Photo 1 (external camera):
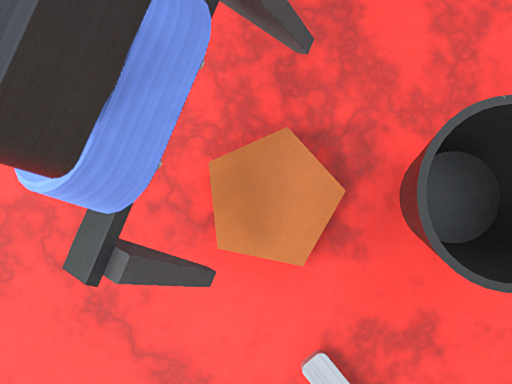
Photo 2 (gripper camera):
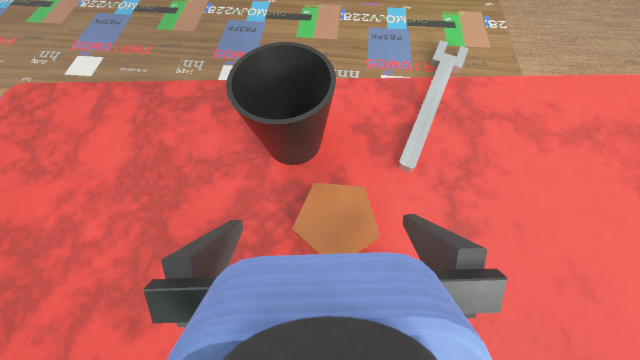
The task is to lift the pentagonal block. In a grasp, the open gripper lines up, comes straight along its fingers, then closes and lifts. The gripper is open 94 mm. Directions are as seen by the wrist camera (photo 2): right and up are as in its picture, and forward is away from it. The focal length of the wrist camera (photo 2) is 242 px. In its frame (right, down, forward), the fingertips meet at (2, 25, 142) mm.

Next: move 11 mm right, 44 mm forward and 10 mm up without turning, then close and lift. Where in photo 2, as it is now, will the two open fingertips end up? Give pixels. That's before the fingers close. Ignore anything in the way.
(275, 200) and (397, 196)

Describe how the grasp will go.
The fingers miss it, and close on air.

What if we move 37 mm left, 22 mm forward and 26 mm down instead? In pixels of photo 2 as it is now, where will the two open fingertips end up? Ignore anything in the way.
(198, 258) and (336, 253)

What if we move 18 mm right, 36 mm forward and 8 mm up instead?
(282, 205) and (410, 201)

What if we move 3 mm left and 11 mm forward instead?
(243, 221) and (391, 216)
